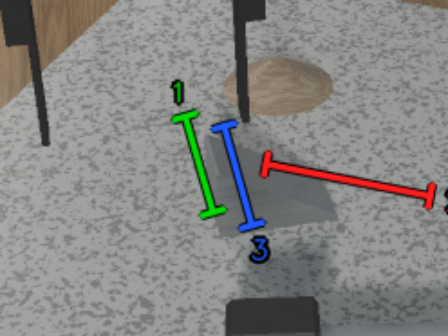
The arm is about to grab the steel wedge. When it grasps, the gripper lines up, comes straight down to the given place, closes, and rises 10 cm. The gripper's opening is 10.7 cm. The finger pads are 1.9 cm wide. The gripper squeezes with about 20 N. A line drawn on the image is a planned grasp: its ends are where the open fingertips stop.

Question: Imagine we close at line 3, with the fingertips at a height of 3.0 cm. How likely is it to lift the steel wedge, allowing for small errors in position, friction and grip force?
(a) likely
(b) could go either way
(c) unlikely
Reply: a
